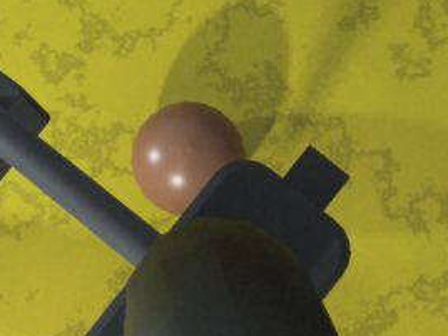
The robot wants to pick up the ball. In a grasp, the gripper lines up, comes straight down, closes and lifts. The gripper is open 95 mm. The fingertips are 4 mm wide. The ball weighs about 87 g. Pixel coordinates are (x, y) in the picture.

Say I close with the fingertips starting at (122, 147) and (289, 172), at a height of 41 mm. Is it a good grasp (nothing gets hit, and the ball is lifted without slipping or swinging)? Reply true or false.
true
